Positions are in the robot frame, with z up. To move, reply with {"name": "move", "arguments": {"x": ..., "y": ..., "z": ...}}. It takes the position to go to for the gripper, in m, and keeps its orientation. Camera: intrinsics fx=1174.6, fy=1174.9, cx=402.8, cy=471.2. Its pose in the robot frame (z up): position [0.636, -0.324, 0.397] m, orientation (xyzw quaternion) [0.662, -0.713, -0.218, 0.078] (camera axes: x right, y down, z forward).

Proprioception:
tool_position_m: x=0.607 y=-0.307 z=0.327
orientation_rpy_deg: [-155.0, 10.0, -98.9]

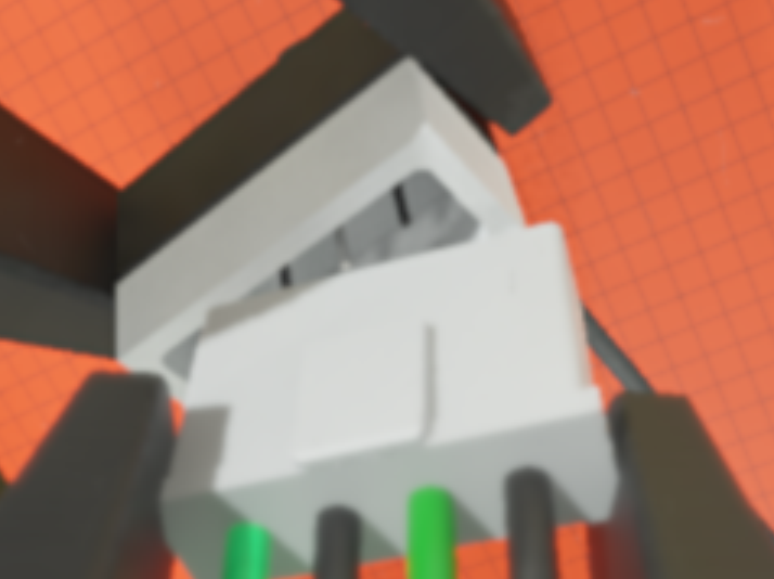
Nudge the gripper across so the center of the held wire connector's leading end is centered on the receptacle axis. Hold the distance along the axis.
{"name": "move", "arguments": {"x": 0.604, "y": -0.302, "z": 0.327}}
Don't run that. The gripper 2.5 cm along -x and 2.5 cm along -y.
{"name": "move", "arguments": {"x": 0.582, "y": -0.332, "z": 0.327}}
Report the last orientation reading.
[-155.0, 10.0, -98.9]
